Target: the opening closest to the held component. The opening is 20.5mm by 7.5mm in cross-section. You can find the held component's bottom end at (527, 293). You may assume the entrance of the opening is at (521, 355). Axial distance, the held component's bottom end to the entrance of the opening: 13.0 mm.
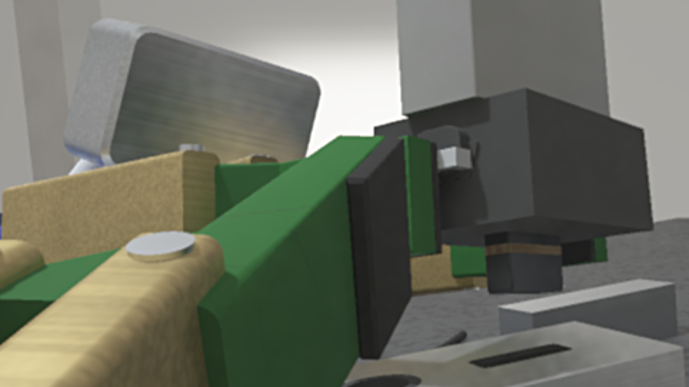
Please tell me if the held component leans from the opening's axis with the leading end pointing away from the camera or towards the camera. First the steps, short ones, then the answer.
If it were straight, the held component would be seen about 81° from end-on
It's seen about 93° from end-on
Its back end leans 93 - 81 = 12° away from the camera, so its leading end points towards the camera
Answer: Towards
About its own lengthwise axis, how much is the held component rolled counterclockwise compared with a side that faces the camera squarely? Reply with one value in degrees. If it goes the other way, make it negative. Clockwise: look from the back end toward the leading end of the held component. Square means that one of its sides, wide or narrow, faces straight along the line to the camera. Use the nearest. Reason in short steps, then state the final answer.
Across its leading end, its midline runs from (514, 294) to (539, 291)
Square to the camera, that would run from (511, 294) to (542, 291)
So it's rolled about 36° clockwise
Answer: -36
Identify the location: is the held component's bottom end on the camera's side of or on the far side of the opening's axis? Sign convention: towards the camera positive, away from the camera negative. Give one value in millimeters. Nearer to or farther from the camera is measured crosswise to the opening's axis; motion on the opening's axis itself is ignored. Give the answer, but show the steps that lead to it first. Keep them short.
Leading end at (527, 293), opening at (521, 355)
Gap along the axis ≈ 13.0 mm
Pushed straight in, it lands at (531, 350)
Its miss has a component of 4.3 px away from the camera
Scale that way ≈ 1.02 px/mm
Offset = 4.3 / 1.02 = 4.2 mm
Answer: -4.2
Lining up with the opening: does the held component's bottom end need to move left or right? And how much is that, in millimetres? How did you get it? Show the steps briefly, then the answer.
Leading end at (527, 293), opening at (521, 355)
Gap along the axis ≈ 13.0 mm
Pushed straight in, it lands at (531, 350)
Its miss has a component of 10.2 px right
Scale that way ≈ 4.53 px/mm
Offset = 10.2 / 4.53 = 2.3 mm
Answer: Left, 2.3 mm
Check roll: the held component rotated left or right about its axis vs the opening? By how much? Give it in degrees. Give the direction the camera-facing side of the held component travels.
Right, 26°
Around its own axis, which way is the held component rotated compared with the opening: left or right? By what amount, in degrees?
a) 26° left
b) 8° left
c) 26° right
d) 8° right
c
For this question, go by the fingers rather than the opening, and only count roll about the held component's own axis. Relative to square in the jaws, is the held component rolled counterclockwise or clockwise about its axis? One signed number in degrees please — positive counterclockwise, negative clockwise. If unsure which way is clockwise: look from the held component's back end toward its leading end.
0
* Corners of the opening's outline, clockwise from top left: (471, 361), (552, 344), (569, 349), (486, 367)
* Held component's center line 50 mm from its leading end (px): (513, 77)
